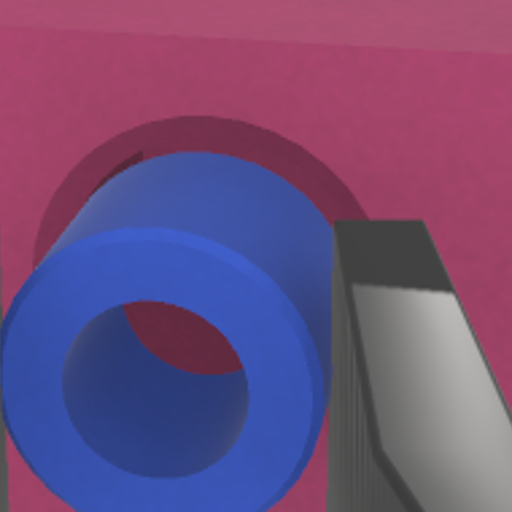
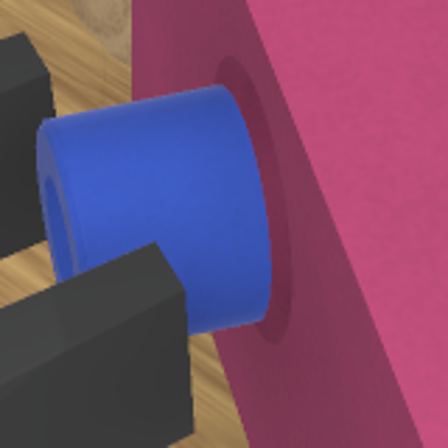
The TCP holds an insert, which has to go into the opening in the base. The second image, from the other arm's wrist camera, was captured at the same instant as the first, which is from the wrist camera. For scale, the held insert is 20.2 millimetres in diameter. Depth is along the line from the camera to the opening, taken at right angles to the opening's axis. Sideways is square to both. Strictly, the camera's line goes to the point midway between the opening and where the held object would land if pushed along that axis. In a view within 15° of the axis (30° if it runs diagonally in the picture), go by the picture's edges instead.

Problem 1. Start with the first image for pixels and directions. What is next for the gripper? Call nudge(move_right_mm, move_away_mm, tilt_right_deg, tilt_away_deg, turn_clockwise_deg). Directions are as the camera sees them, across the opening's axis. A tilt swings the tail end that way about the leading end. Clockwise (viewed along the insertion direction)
nudge(0.0, 0.0, 0, 0, 0)
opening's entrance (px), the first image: (207, 290)
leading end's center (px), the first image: (204, 295)
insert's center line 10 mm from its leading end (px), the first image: (173, 354)
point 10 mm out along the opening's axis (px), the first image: (177, 347)
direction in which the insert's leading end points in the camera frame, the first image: [0.19, -0.24, 0.95]
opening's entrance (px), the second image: (249, 203)
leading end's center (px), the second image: (237, 205)
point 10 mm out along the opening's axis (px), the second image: (136, 225)
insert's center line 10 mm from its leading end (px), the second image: (123, 228)
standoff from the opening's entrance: 1.1 mm
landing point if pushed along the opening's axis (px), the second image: (249, 202)
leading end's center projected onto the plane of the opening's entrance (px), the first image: (207, 289)
